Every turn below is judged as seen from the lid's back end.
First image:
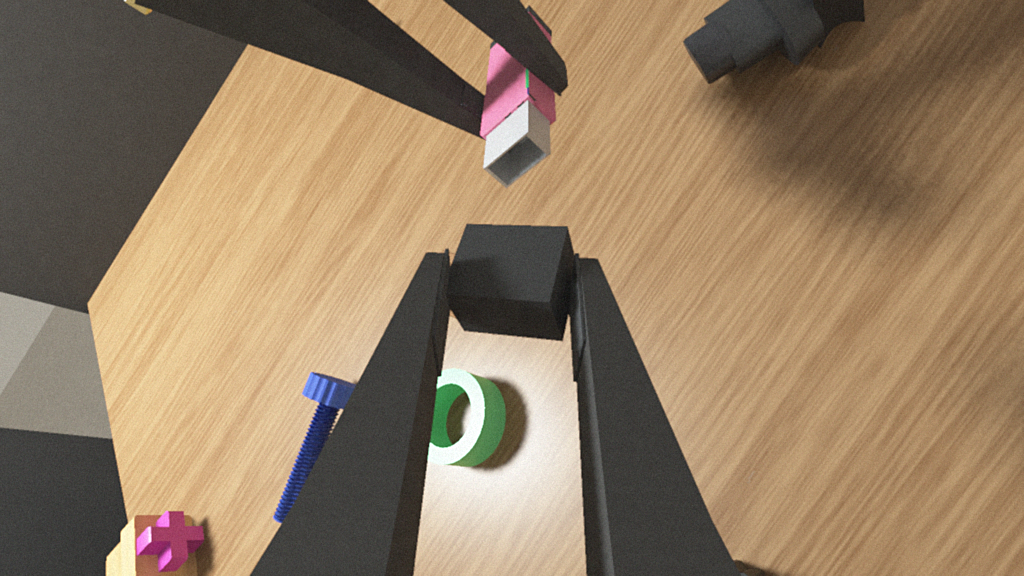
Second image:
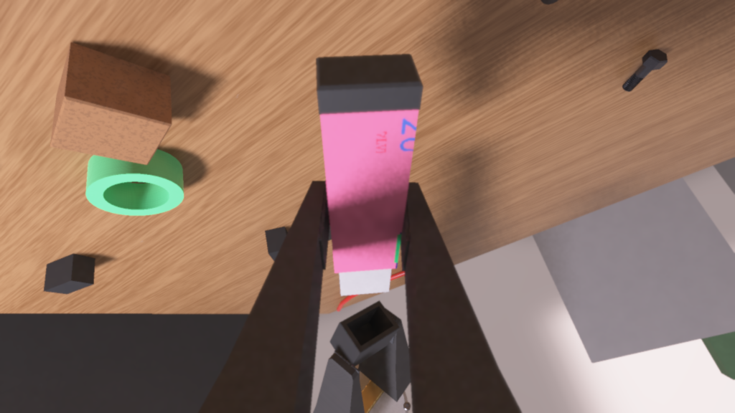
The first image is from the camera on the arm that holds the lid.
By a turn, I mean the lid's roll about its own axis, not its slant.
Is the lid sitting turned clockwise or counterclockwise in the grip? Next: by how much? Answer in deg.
16 deg counterclockwise

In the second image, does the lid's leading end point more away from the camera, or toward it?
toward

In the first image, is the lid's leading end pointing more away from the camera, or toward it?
away
